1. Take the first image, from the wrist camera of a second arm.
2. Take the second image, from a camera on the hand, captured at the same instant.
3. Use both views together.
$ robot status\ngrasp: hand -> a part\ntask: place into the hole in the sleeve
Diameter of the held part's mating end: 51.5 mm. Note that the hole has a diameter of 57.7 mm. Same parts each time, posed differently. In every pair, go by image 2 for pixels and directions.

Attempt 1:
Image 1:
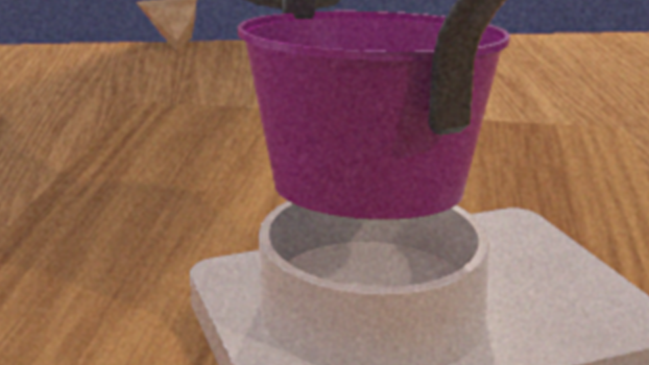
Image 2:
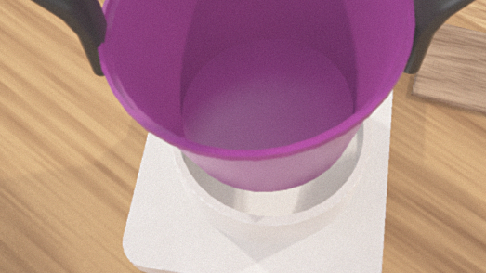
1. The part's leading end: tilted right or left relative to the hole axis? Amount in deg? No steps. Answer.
right, 5 degrees
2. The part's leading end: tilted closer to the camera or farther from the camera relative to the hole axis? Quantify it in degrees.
closer, 4 degrees
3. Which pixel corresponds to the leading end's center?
(266, 109)
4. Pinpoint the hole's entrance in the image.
(270, 126)
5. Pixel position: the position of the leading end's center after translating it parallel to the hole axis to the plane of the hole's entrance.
(266, 128)
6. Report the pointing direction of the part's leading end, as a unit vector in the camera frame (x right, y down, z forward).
[0.09, 0.49, 0.87]

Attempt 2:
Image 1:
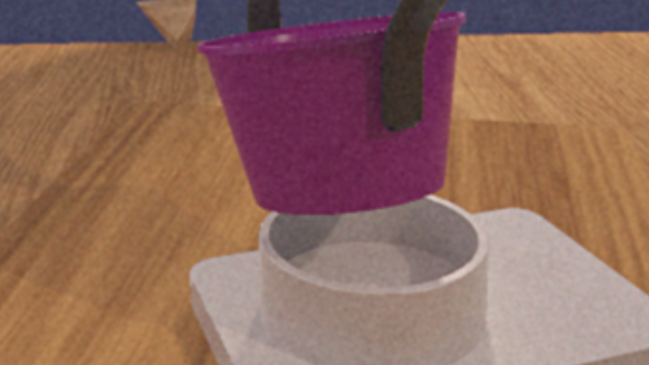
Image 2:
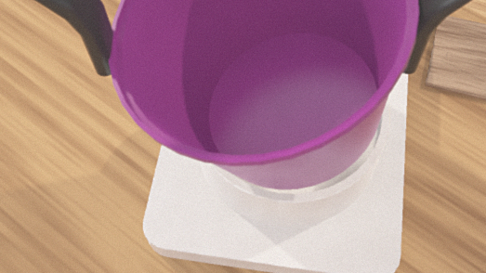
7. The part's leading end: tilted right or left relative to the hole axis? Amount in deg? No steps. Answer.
right, 13 degrees
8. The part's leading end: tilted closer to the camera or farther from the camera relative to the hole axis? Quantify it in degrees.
farther, 2 degrees
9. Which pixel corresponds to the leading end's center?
(291, 106)
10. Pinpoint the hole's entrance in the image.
(290, 107)
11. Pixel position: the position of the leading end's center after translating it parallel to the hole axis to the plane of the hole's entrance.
(289, 128)
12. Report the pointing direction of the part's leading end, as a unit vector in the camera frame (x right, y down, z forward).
[0.24, 0.45, 0.86]
